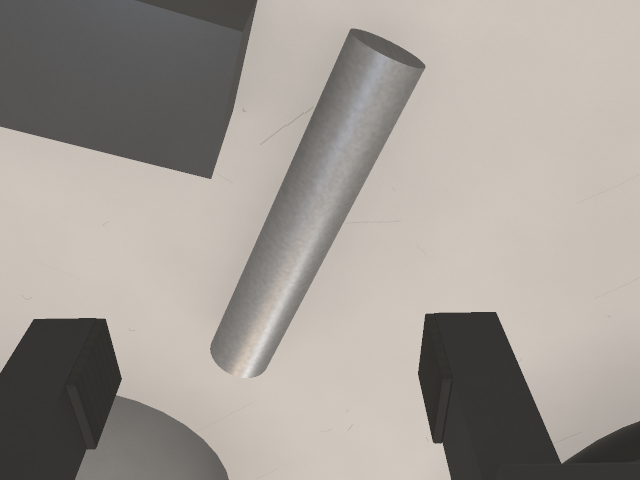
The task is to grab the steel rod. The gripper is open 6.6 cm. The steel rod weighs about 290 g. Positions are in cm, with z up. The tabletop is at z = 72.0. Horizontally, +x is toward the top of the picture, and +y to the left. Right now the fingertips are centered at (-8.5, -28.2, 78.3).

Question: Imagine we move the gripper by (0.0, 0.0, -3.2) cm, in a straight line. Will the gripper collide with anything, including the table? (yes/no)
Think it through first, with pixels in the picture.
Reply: Path of the gripper's tip: (268, 346) to (275, 262)
Height above the table: 6.3 cm to 3.1 cm
Nothing is in the way.
Answer: no
